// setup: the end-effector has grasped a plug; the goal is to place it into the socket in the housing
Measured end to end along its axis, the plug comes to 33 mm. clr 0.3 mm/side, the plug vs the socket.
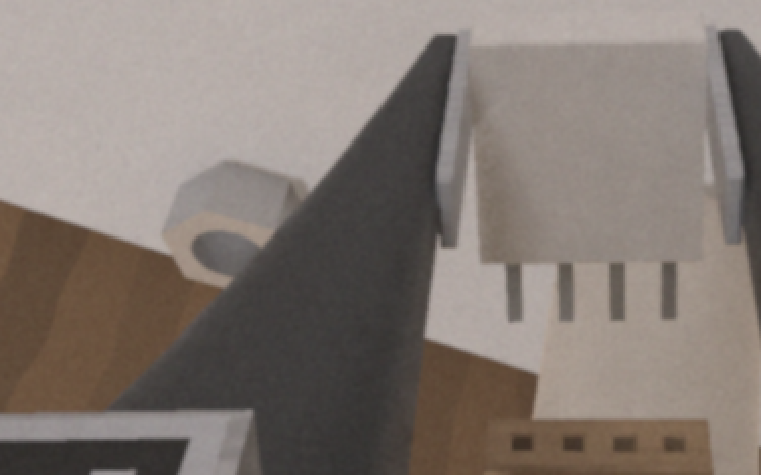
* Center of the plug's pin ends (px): (592, 316)
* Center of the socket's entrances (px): (598, 441)
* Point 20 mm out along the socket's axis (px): (601, 278)
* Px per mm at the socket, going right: 10.0
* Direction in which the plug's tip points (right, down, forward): [0.01, 0.90, 0.43]
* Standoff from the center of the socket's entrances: 1.2 cm
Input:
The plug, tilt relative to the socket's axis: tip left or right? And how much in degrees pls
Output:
1° right
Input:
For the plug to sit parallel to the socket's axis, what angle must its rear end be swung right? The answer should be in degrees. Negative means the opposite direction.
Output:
1
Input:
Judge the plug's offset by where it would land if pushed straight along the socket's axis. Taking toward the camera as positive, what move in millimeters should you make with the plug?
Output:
5 mm
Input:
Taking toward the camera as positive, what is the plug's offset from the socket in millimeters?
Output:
-5 mm
